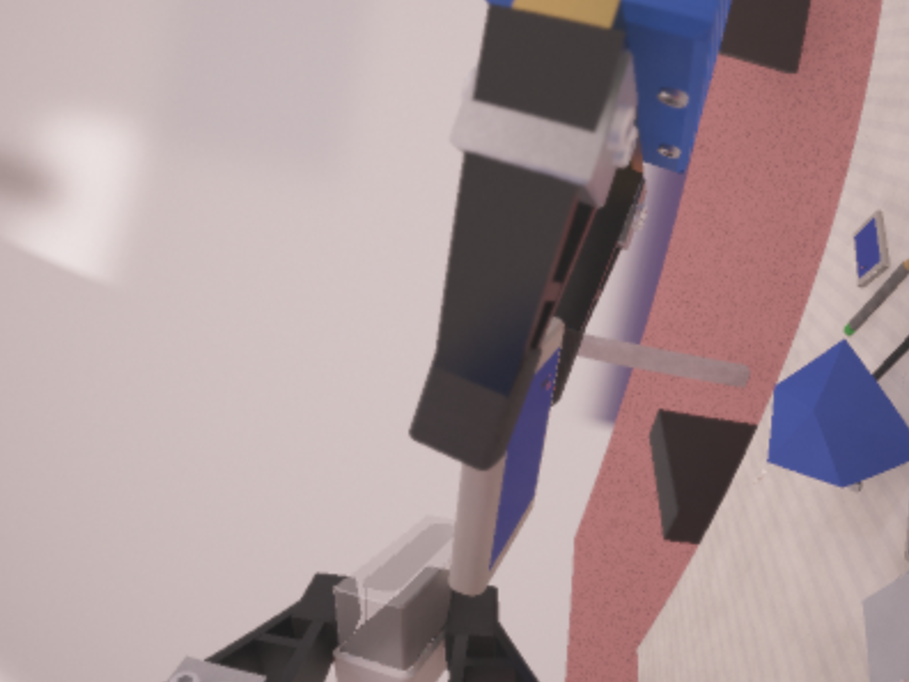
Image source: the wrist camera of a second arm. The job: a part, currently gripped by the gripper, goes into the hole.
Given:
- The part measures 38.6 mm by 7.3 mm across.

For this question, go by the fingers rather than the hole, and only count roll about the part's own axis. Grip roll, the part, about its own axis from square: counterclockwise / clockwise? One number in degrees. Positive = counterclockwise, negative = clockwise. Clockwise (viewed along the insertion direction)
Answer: -2
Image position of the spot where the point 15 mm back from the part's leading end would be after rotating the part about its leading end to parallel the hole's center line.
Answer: (496, 480)
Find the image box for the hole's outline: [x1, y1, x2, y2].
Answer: [358, 521, 463, 594]
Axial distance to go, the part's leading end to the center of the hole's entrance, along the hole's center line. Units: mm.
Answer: 6 mm
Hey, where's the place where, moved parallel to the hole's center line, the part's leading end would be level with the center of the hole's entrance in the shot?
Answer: (494, 565)
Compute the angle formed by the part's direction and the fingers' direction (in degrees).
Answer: 15
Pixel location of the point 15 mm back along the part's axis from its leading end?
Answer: (503, 488)
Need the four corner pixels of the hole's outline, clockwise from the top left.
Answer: (358, 584), (434, 521), (463, 526), (394, 594)
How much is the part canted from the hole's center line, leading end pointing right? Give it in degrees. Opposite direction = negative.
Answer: -4
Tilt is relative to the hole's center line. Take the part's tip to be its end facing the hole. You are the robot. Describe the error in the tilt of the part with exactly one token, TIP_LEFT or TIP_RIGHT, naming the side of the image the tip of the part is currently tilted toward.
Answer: TIP_LEFT
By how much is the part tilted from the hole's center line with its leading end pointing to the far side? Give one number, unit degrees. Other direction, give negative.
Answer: 14
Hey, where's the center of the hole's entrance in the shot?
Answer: (416, 553)
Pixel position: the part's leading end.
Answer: (495, 542)
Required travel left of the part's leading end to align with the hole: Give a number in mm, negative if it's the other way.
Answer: 17
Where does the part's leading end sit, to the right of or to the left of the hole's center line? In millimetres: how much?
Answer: 17 mm right
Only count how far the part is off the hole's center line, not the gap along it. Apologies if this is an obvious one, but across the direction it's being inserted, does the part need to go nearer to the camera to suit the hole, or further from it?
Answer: further
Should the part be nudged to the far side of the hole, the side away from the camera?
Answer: Yes
